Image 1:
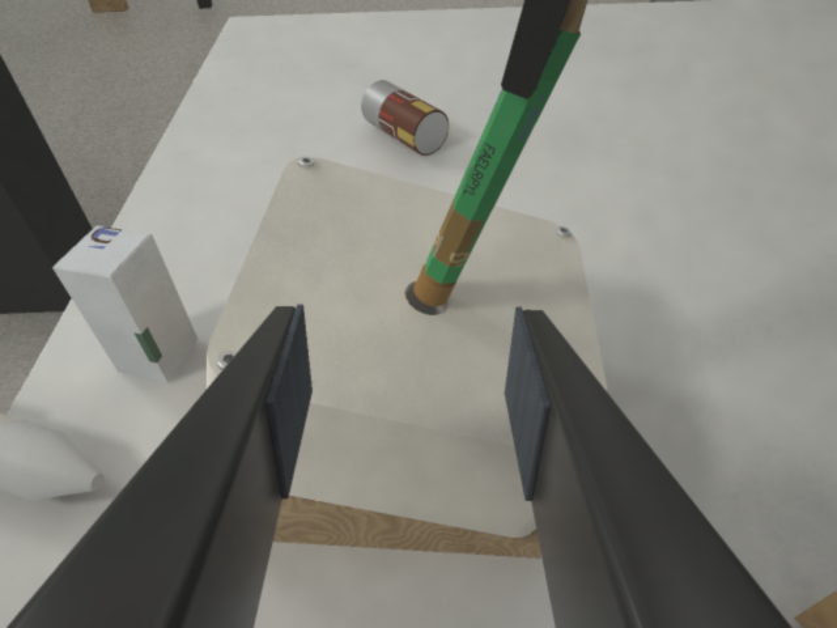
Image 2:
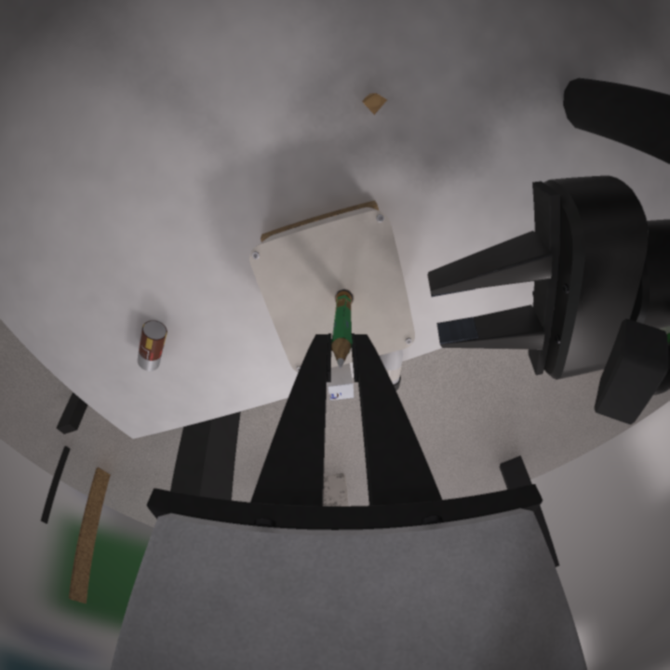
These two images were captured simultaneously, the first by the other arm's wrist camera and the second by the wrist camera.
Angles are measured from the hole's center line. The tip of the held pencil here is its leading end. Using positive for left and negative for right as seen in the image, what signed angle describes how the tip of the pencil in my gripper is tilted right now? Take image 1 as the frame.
2°
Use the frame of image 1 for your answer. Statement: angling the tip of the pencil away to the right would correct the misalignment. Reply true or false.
true
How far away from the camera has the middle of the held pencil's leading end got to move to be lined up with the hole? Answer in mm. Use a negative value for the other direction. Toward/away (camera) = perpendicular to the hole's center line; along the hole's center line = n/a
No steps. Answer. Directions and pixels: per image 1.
0
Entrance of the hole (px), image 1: (427, 297)
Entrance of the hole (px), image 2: (344, 298)
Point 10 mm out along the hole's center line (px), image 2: (344, 303)
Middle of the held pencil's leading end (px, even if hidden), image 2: (343, 297)
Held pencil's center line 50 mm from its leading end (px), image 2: (342, 327)
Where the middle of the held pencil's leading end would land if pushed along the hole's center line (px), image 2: (343, 297)
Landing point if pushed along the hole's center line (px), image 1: (429, 296)
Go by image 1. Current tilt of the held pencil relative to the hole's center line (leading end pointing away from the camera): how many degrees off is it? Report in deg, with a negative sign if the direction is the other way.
-2
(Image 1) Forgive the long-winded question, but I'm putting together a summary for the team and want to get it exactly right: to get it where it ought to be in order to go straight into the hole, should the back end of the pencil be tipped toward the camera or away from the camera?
Toward
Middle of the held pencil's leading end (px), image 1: (429, 295)
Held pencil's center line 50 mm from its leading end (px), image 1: (508, 127)
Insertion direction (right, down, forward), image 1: [-0.26, 0.66, 0.70]
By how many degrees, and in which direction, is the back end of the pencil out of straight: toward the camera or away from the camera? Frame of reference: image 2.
3°, toward the camera
